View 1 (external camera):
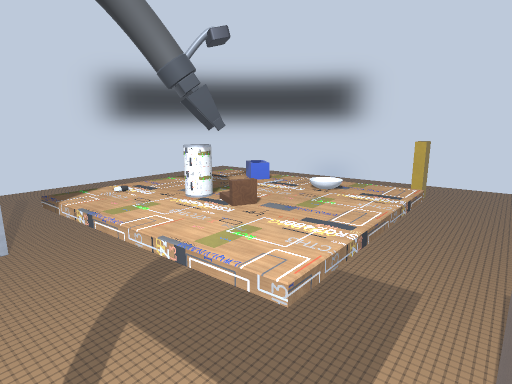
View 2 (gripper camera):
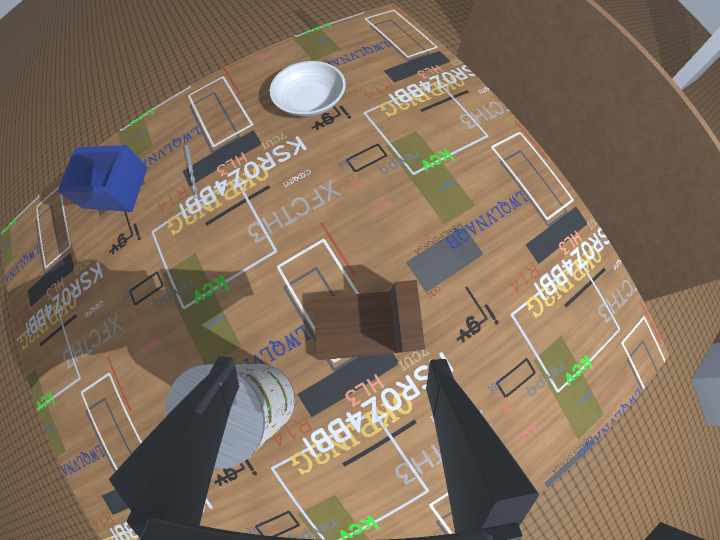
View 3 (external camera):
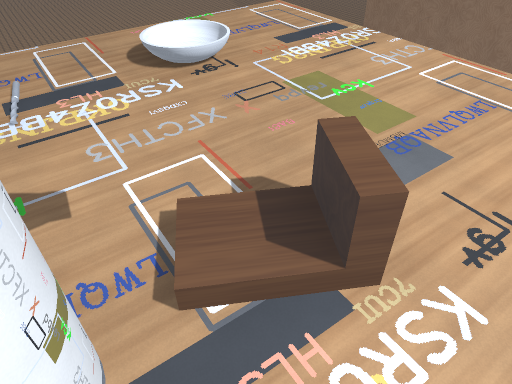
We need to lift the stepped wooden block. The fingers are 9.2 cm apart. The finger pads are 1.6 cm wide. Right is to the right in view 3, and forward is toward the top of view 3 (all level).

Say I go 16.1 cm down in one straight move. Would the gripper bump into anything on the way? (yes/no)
yes
